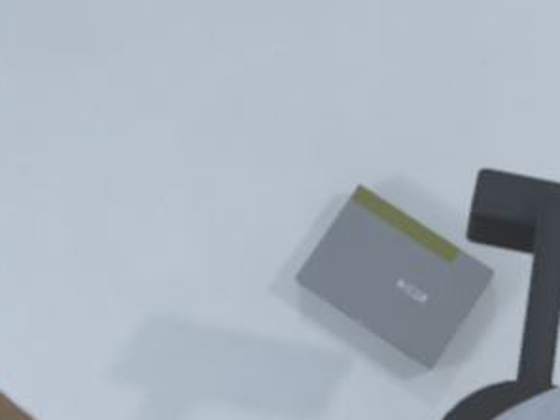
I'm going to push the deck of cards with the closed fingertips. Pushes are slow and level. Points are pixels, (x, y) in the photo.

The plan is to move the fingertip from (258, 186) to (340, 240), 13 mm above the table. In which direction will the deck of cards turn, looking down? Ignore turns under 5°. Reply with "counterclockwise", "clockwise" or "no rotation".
no rotation
